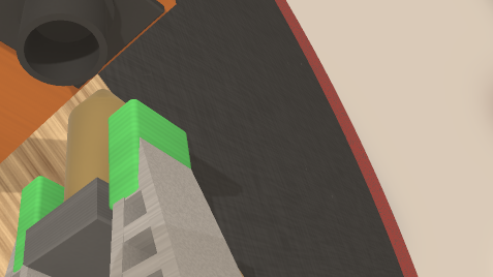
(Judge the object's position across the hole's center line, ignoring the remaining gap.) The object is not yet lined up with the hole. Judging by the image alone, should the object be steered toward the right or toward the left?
Toward the left
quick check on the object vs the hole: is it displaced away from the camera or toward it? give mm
away from the camera, 4.8 mm
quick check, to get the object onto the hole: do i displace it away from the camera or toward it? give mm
toward the camera, 4.8 mm
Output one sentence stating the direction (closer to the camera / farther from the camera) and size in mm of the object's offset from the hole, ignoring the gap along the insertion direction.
The object is 4.8 mm farther from the camera.
